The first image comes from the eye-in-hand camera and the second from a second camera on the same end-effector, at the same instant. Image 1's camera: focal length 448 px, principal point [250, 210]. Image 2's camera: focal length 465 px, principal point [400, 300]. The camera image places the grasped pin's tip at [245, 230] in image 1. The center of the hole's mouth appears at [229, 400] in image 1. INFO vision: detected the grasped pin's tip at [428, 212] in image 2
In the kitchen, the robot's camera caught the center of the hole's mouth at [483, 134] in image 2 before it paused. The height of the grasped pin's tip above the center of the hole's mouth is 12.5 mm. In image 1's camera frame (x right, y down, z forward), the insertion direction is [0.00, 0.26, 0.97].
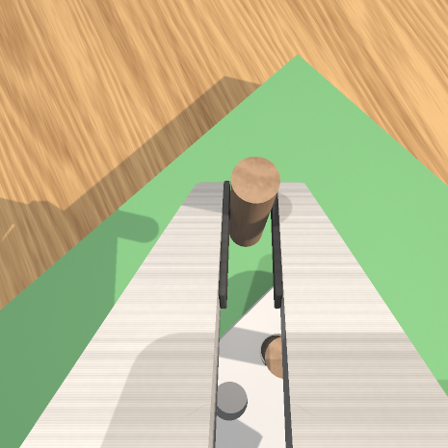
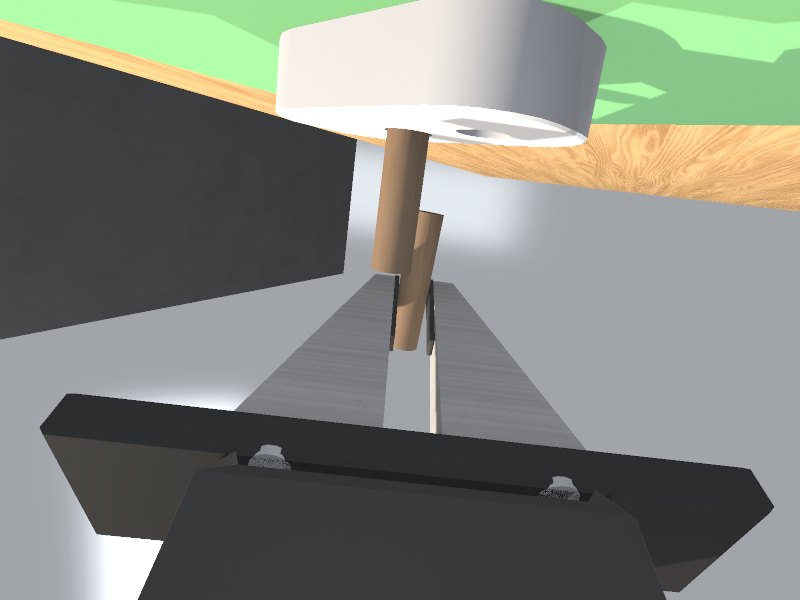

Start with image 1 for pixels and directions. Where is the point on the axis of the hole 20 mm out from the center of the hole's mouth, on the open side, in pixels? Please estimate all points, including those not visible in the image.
[223, 419]
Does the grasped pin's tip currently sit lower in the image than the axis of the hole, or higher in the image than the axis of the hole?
Higher
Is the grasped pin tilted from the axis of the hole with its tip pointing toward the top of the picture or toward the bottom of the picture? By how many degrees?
0°
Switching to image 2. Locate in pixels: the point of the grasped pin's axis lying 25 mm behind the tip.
[406, 325]
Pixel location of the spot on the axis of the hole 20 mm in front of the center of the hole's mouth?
[459, 280]
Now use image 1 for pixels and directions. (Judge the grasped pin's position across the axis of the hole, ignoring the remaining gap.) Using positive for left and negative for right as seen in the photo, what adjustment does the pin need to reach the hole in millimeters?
+3.3 mm
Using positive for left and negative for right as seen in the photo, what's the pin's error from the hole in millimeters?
-3.3 mm
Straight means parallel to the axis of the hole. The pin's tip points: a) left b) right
a
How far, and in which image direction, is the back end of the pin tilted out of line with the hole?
3° to the right
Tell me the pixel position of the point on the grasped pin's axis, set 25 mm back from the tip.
[253, 190]
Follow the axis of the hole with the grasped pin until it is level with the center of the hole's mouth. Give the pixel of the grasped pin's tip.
[246, 242]
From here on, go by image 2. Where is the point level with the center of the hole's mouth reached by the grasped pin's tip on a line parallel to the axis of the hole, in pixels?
[437, 149]
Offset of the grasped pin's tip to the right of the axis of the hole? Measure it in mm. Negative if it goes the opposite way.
-6.9
